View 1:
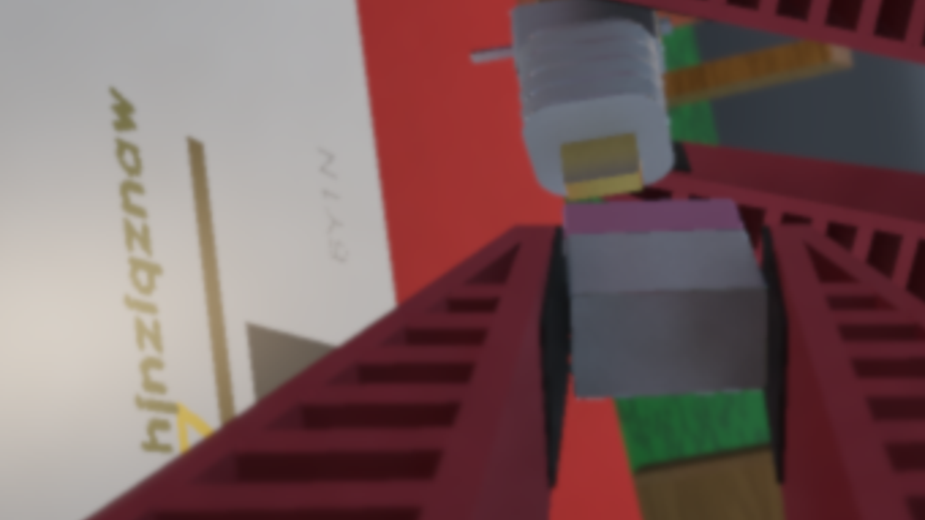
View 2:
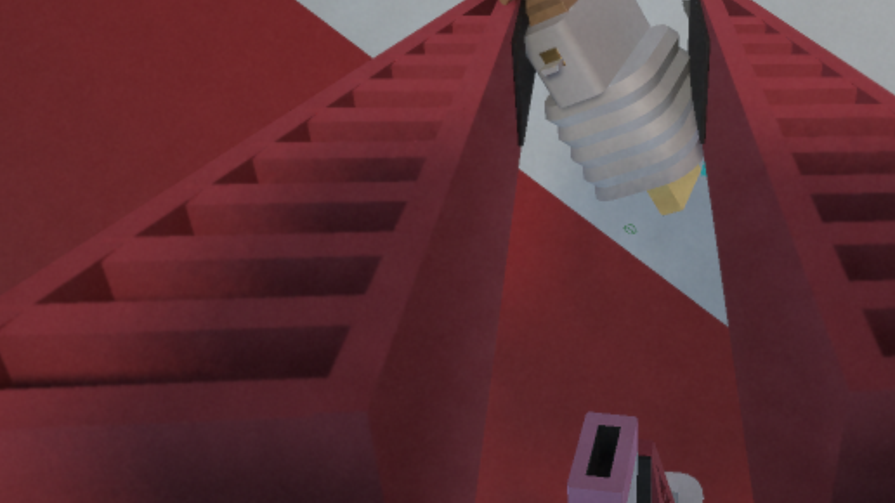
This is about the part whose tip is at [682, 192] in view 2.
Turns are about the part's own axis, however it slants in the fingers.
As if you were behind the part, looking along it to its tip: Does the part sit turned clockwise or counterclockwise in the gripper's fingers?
clockwise
